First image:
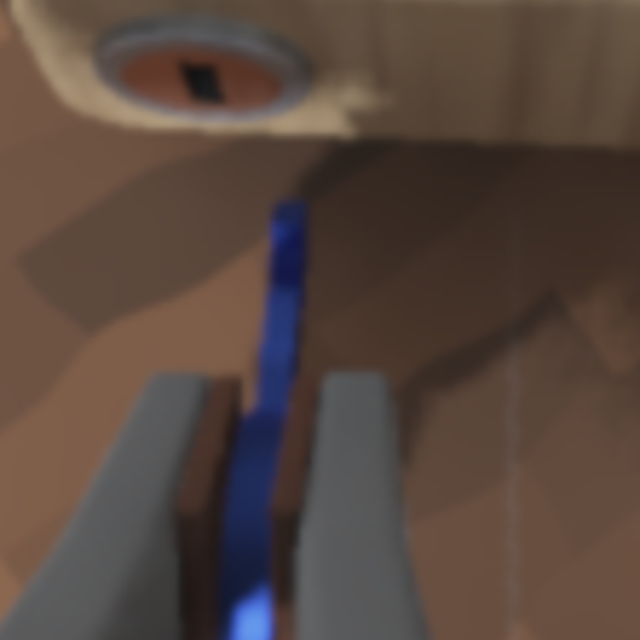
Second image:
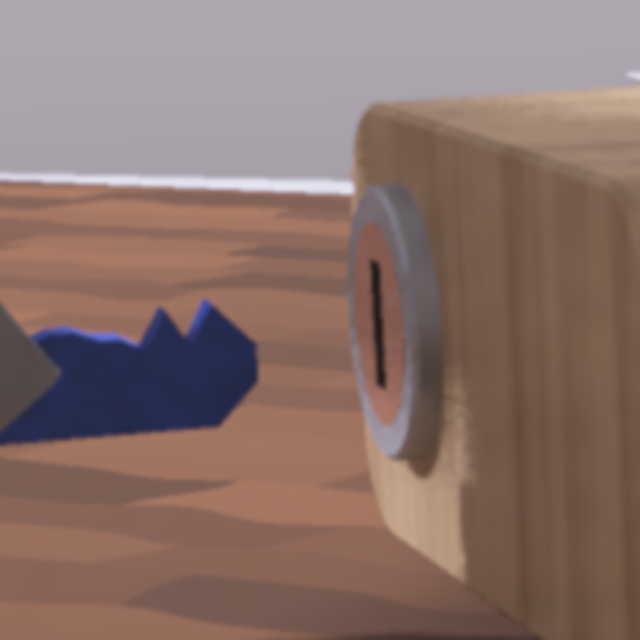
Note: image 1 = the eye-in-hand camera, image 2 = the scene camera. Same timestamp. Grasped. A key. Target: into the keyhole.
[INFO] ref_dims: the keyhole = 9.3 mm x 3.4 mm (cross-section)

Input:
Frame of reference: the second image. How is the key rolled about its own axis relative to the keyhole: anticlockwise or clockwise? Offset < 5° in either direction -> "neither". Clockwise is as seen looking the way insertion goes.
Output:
neither

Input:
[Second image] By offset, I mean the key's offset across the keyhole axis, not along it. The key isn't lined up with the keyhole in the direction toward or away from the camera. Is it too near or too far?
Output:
Too near

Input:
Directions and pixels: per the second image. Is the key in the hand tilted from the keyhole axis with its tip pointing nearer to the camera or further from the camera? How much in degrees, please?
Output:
0°

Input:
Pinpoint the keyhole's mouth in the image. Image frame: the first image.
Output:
(202, 83)

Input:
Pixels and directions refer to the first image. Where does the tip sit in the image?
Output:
(292, 206)

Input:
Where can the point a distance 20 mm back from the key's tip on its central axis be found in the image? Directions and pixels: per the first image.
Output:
(273, 431)

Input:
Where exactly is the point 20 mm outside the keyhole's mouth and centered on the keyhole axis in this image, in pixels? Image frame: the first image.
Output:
(180, 297)

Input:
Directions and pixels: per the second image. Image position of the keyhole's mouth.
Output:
(378, 324)

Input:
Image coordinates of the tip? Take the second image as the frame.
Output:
(254, 359)

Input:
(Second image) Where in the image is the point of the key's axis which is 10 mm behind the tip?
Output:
(111, 370)

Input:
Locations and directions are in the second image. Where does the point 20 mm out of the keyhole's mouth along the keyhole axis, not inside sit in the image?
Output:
(104, 346)

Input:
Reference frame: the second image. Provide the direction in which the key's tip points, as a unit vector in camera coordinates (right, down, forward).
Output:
[0.95, -0.12, 0.28]

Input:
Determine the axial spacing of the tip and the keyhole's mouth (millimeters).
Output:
11 mm

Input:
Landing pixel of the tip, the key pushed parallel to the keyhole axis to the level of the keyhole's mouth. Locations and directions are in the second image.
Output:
(410, 346)

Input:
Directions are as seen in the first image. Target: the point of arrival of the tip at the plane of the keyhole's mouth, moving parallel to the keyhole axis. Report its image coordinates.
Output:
(302, 89)
